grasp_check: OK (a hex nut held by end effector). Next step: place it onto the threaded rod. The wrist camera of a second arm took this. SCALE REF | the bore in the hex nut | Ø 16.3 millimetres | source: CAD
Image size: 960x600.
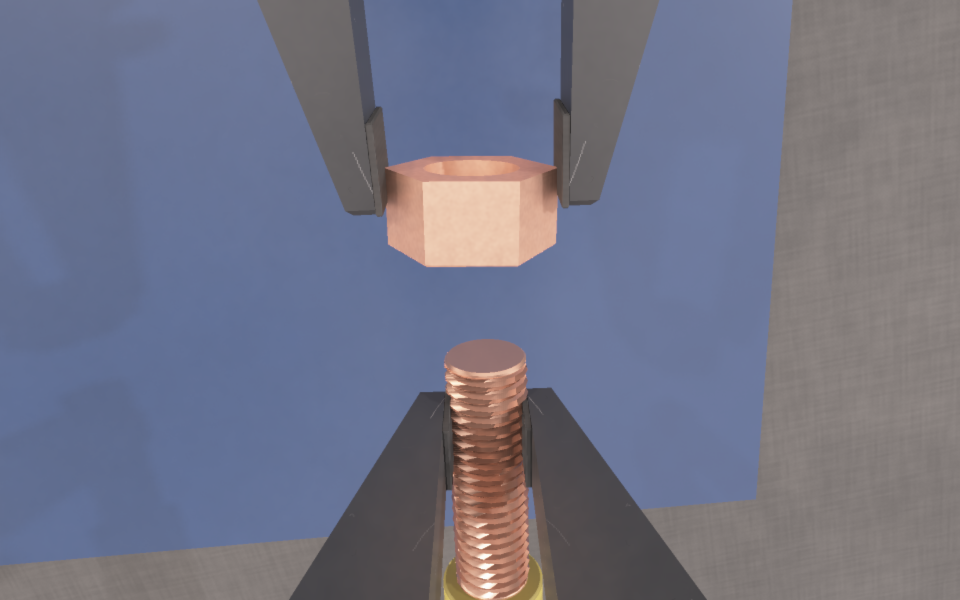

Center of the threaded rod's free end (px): (485, 355)
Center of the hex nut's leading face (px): (472, 245)
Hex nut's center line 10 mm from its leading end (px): (471, 188)
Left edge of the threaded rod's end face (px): (446, 356)
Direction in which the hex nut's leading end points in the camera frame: [0.00, 0.93, 0.36]
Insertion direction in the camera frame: [0.03, 0.93, 0.37]
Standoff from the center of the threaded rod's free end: 21.3 mm
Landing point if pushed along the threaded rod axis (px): (476, 353)
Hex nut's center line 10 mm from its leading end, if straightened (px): (469, 188)
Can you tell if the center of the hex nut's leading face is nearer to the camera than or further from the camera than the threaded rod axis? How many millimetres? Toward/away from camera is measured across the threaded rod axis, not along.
Further, 0.6 mm
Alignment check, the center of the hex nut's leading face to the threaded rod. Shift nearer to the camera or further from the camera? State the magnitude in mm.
Nearer, 0.6 mm
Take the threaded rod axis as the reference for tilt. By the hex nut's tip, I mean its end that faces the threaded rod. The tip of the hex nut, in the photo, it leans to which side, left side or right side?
left
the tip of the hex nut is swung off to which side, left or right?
left
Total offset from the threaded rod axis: 1.8 mm
